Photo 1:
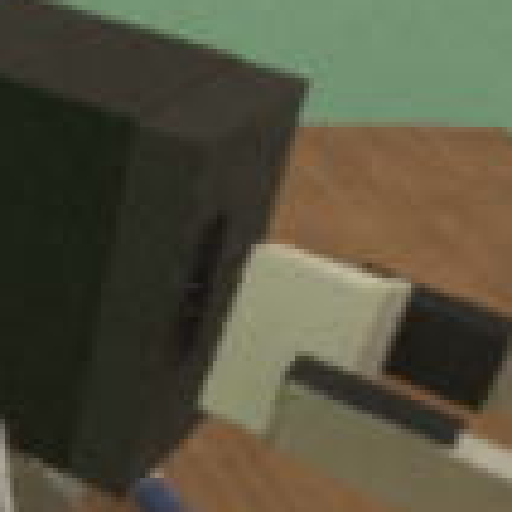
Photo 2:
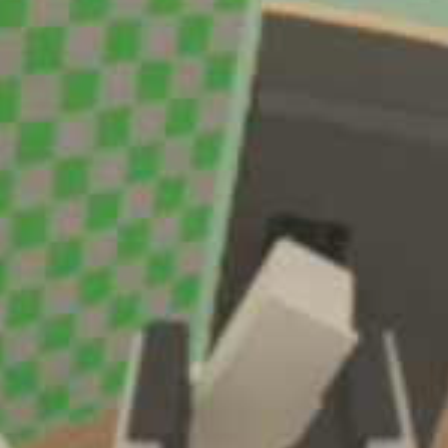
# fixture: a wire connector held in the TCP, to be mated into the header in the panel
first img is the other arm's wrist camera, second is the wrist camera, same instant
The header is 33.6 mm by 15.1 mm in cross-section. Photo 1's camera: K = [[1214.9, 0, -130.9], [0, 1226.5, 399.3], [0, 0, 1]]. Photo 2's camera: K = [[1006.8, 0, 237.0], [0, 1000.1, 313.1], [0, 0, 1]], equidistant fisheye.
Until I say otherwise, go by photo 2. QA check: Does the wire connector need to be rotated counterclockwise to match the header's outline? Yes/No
Yes
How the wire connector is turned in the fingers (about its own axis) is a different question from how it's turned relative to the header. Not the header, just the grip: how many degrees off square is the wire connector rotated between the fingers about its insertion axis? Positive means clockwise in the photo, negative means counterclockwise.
28.2°
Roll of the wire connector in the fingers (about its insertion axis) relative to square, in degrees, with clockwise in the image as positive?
28.2°
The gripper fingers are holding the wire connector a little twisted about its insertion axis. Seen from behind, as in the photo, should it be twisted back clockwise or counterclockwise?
Counterclockwise
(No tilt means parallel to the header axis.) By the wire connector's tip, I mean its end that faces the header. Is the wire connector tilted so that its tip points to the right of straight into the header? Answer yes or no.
yes
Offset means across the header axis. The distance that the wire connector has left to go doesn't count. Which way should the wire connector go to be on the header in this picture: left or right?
right
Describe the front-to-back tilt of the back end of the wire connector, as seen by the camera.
Leaning toward the camera
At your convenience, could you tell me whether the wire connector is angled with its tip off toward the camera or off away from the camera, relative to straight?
Away
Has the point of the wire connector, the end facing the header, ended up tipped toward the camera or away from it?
Away from it
